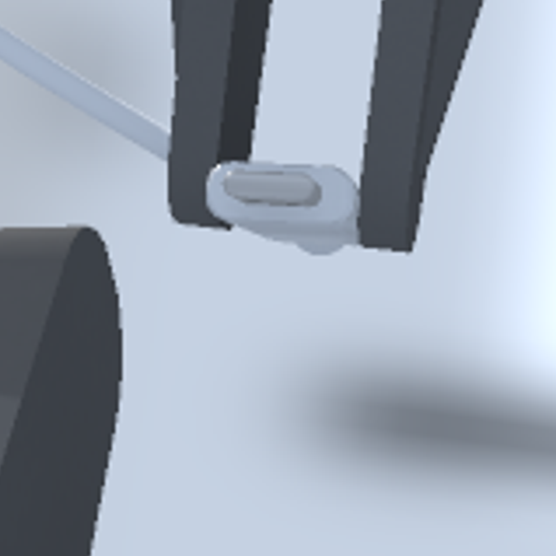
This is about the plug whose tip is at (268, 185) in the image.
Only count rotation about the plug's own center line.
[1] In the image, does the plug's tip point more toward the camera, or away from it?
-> toward
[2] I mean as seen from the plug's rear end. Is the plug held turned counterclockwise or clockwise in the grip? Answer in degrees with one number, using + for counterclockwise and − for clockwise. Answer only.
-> -5
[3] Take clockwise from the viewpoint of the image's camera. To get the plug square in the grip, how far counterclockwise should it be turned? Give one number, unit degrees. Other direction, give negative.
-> -5
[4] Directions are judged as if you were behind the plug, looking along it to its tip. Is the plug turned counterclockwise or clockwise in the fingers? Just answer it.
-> clockwise
